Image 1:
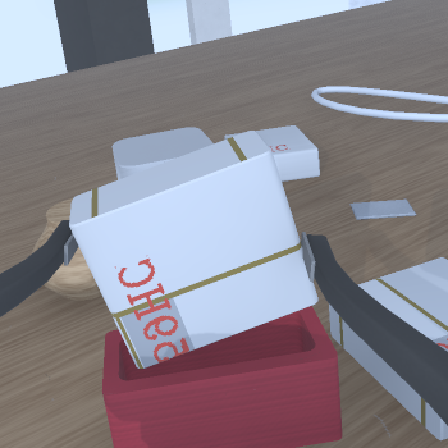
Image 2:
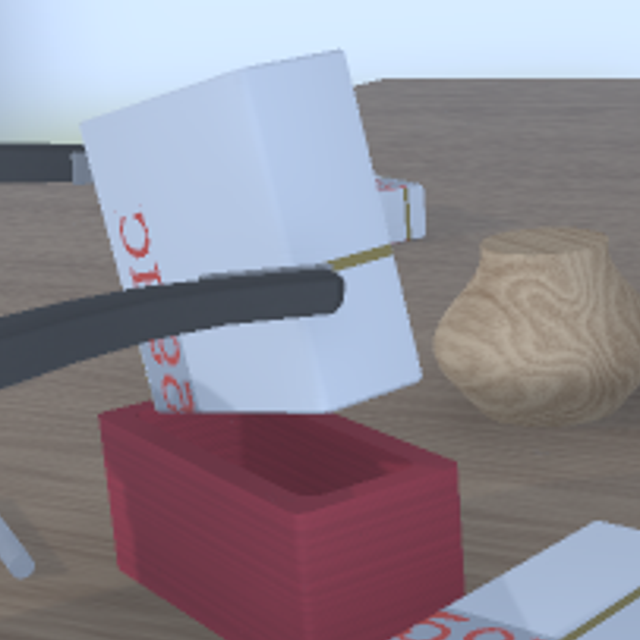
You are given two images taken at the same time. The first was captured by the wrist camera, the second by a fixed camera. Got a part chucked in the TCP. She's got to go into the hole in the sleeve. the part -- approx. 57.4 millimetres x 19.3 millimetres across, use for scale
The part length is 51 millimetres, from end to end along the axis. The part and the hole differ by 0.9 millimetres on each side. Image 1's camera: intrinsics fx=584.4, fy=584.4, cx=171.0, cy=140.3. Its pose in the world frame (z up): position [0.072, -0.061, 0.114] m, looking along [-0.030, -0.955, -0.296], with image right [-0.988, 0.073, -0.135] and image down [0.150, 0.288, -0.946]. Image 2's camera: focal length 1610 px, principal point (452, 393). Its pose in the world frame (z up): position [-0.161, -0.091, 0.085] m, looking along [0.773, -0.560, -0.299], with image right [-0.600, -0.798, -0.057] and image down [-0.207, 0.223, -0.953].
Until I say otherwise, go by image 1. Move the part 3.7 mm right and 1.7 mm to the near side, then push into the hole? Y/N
No. That move goes the wrong way. Tilt the part's tail end 11.7° right and 4.3° to the far side, pivoting on its bottom. Move the part 3.7 mm left and 1.7 mm to the near side. Then guide it straight in.

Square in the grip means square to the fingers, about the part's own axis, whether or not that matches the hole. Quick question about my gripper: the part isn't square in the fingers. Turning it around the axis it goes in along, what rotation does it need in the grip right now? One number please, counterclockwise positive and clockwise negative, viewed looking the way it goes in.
-12.8°

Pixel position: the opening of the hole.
(213, 343)

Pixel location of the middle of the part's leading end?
(222, 317)

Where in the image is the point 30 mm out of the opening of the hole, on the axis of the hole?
(202, 257)

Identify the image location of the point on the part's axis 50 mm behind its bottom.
(168, 179)

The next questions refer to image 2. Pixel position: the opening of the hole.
(266, 437)

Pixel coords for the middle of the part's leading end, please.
(281, 396)

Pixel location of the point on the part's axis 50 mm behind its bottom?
(204, 96)

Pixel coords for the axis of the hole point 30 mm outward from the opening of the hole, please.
(249, 262)

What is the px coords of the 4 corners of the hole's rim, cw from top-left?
(129, 413), (233, 387), (421, 464), (306, 499)

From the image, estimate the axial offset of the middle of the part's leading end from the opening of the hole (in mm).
7.7 mm

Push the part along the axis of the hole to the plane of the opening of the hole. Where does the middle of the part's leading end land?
(285, 440)

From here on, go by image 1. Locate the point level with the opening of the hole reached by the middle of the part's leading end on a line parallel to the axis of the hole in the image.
(225, 338)

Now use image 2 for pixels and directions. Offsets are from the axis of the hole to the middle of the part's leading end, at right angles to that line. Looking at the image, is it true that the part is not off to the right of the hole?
No
